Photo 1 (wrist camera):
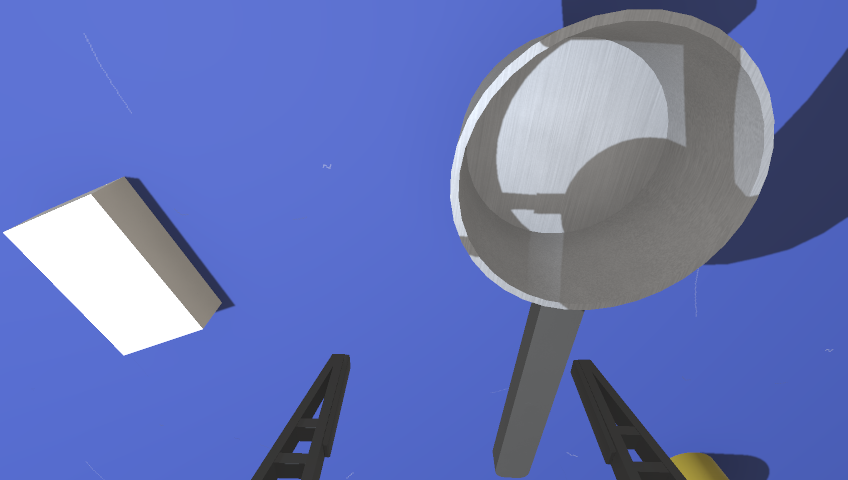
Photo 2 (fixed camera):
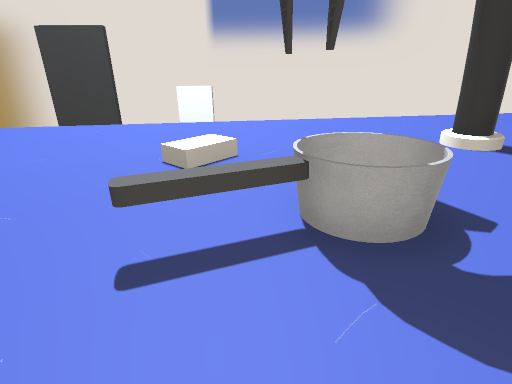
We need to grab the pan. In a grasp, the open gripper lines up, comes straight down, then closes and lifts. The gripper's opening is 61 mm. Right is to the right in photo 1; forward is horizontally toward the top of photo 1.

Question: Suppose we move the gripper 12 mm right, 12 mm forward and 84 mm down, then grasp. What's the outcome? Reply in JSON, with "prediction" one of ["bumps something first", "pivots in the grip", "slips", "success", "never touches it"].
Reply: {"prediction": "pivots in the grip"}

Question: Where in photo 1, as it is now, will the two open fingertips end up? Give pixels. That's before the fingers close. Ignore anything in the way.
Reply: (408, 200) and (548, 203)

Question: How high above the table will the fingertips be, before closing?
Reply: 55 mm

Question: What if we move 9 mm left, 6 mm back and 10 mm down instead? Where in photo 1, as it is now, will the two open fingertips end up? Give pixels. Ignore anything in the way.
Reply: (329, 352) and (530, 357)

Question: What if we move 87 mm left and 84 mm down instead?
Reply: (192, 223) and (325, 226)

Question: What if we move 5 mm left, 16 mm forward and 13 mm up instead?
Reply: (314, 351) and (580, 357)

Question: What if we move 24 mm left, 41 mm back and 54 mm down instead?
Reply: (325, 338) and (464, 341)
